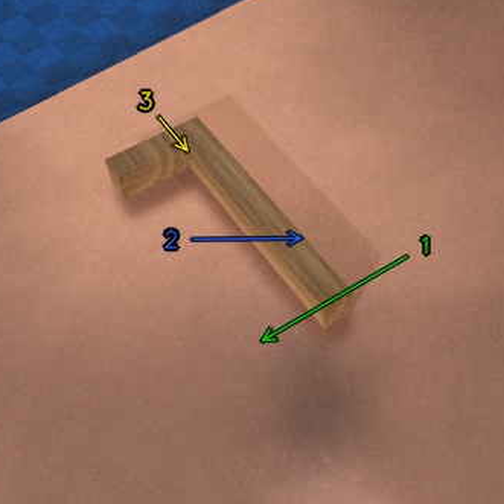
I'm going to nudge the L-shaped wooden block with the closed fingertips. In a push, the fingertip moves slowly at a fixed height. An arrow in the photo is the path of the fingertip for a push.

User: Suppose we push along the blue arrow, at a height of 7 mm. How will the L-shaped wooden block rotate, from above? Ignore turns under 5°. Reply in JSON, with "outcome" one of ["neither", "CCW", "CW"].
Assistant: {"outcome": "CCW"}
